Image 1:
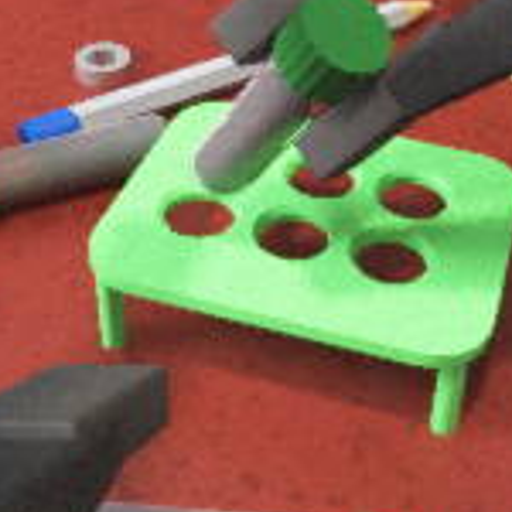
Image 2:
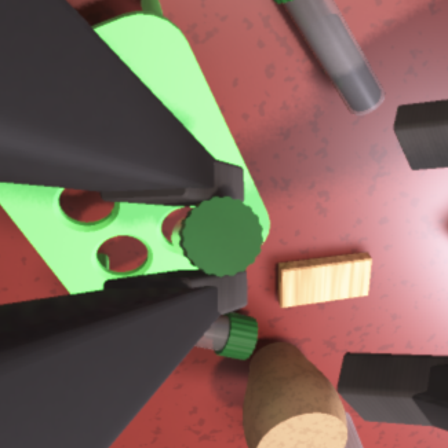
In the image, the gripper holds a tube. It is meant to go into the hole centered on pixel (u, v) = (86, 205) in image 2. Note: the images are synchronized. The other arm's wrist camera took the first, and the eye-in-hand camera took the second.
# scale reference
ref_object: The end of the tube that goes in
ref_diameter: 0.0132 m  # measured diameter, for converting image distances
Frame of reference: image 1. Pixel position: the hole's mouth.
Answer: (323, 173)
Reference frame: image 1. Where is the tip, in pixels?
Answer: (217, 173)
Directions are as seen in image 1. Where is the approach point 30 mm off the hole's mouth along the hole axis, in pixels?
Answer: (330, 57)
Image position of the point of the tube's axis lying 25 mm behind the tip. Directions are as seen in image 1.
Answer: (270, 114)
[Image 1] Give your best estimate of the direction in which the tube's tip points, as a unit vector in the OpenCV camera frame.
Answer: [-0.47, 0.45, 0.76]
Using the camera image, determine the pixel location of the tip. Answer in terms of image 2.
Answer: (195, 237)
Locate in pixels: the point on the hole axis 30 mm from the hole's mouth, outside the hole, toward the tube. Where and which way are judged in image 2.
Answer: (85, 267)
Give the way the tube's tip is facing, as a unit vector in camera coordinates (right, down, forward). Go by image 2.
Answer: [-0.33, 0.01, 0.94]
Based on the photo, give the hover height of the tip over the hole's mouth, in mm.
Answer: 13.9
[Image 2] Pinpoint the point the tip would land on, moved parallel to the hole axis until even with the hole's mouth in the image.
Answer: (190, 212)
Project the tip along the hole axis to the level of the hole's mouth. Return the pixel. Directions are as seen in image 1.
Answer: (218, 226)
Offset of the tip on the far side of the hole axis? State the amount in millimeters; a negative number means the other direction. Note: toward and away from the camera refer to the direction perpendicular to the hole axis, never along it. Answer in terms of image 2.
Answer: 5.2
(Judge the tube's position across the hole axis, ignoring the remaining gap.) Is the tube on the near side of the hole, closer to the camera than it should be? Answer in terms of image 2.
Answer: No
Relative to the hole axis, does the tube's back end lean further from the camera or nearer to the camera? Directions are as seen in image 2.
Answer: nearer
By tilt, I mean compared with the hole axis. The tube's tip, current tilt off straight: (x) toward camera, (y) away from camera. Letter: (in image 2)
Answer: y
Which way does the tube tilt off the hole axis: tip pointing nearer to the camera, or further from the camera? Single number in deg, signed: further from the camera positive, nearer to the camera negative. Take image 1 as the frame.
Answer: 24
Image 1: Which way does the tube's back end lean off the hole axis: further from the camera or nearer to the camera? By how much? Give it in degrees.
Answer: 24° nearer
